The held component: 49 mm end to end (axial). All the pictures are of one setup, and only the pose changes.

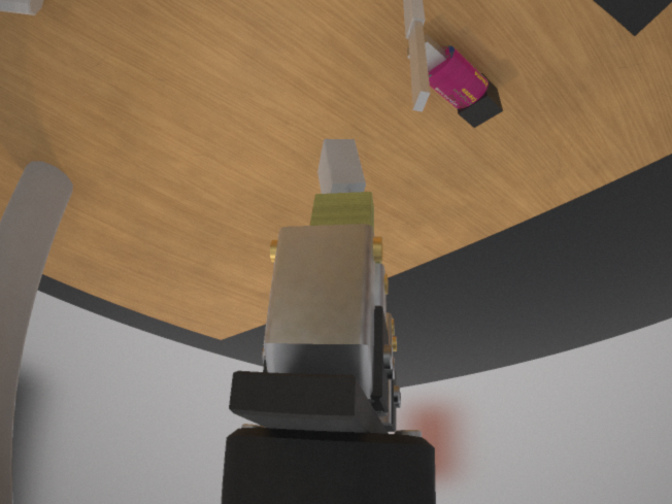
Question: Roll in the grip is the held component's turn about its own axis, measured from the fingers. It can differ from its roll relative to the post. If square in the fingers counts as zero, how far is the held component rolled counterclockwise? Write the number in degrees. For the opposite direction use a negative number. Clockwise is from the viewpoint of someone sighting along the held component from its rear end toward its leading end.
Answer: -18
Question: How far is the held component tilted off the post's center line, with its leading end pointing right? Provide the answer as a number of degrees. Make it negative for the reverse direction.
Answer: -13
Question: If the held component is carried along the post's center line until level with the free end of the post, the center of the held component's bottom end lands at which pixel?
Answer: (339, 116)
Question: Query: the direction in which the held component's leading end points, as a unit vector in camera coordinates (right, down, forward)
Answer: [-0.22, -0.79, 0.57]

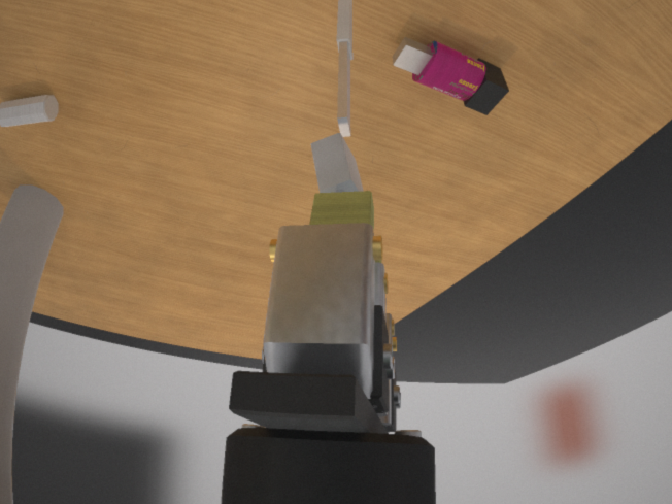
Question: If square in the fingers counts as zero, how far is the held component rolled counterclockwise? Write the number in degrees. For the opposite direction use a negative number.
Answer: 12
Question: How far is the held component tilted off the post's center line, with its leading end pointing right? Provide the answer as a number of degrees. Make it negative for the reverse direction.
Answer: -10
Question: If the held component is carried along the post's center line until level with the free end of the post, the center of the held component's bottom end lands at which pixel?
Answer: (334, 129)
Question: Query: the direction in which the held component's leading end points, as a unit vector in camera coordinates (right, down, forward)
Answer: [-0.23, -0.82, 0.52]

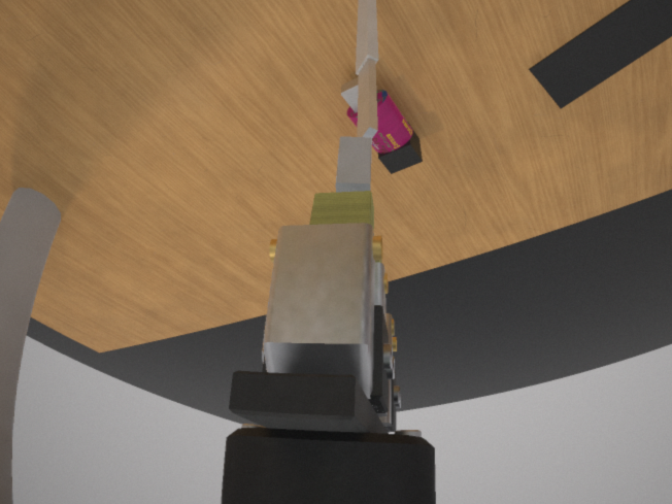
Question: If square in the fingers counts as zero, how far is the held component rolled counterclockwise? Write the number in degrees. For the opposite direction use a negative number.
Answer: -8
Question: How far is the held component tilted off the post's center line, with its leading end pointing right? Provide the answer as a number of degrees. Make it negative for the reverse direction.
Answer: 2
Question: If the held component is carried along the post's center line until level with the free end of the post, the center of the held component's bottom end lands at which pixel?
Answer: (356, 133)
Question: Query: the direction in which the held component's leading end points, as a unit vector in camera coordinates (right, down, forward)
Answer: [0.01, -0.82, 0.58]

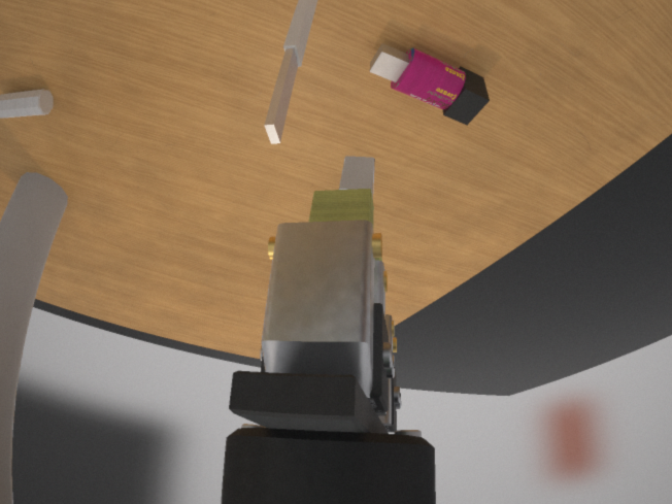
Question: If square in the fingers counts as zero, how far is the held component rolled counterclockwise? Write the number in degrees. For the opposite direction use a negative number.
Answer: -7
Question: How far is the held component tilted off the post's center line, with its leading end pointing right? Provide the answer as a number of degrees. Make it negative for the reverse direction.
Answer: 5
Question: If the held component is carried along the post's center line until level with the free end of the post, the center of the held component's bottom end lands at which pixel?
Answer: (360, 158)
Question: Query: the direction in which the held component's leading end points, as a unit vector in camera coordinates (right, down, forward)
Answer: [0.03, -0.62, 0.78]

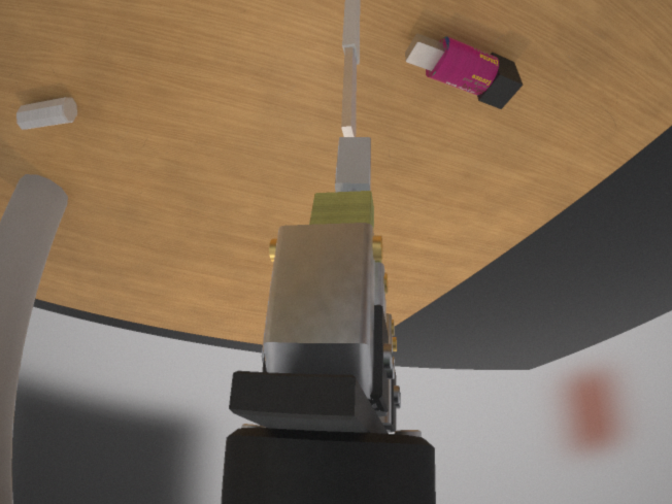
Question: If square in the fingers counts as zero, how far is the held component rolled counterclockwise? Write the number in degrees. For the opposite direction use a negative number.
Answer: -5
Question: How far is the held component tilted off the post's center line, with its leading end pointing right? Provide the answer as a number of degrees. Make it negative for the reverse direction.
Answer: 2
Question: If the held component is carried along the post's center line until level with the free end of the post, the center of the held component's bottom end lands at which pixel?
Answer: (355, 131)
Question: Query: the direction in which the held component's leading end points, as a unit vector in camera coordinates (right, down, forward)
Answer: [0.01, -0.82, 0.58]

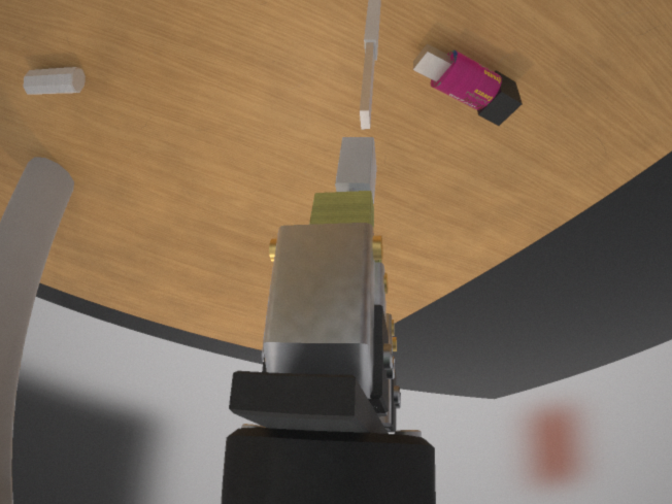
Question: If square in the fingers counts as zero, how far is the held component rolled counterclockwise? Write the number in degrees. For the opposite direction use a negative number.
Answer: -2
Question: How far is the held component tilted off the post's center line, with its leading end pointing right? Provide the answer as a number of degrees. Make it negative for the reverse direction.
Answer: 2
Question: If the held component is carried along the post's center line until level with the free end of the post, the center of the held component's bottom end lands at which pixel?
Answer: (363, 110)
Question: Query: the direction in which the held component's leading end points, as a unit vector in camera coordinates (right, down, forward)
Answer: [0.06, -0.82, 0.57]

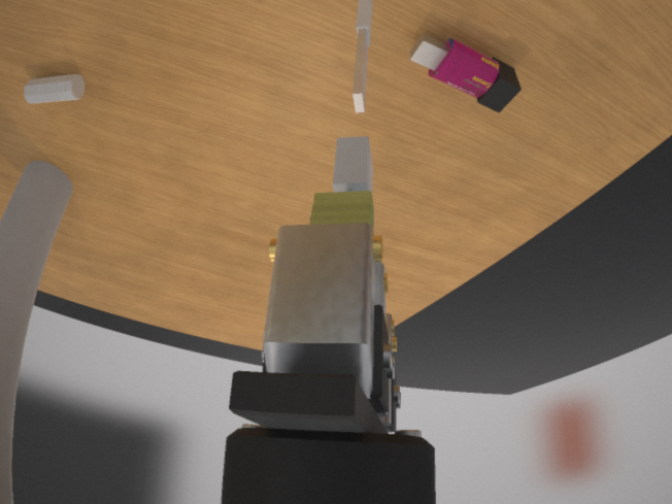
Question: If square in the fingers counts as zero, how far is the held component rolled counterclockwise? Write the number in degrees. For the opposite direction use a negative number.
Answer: 0
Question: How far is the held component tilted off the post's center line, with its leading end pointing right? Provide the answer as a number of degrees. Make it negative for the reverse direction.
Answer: 0
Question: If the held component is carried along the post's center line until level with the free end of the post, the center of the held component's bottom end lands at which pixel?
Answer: (358, 103)
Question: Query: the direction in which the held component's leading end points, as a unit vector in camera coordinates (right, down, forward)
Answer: [0.01, -0.82, 0.58]

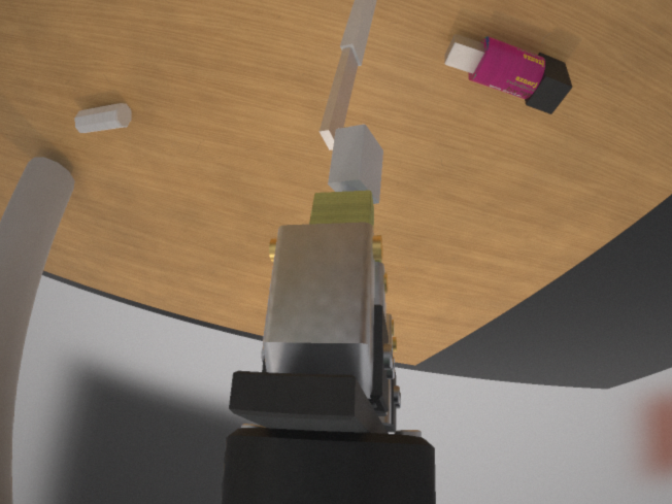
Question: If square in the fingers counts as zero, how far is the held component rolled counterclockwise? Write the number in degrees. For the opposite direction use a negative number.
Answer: 16
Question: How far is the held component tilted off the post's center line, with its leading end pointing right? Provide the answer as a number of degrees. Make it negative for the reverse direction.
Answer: -4
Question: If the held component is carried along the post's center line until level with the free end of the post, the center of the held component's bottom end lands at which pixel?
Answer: (361, 136)
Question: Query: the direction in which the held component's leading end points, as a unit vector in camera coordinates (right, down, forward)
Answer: [0.07, -0.91, 0.40]
